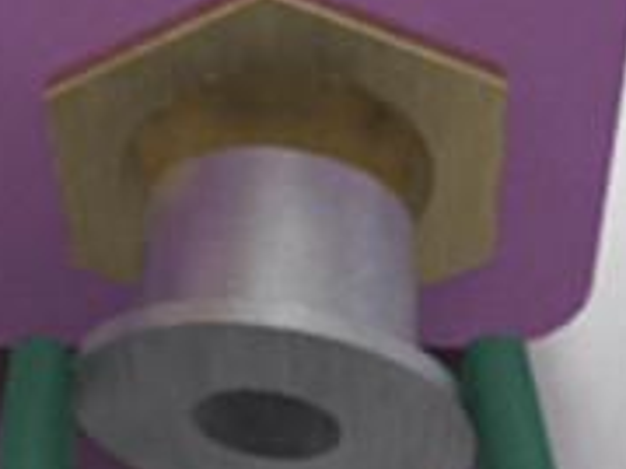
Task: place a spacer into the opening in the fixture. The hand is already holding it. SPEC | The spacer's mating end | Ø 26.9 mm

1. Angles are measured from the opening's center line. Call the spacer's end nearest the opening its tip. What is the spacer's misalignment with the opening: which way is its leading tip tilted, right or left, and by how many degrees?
Right, 7 degrees
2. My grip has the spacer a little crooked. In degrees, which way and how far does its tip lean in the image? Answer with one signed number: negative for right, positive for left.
-7°
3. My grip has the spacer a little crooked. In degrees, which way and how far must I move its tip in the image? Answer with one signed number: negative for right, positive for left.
7°
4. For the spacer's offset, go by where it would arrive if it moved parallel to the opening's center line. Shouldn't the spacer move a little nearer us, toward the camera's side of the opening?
No
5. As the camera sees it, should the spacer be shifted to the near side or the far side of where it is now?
the far side
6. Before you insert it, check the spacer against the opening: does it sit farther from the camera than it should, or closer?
Closer
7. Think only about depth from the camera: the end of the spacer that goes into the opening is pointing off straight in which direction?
Toward the camera
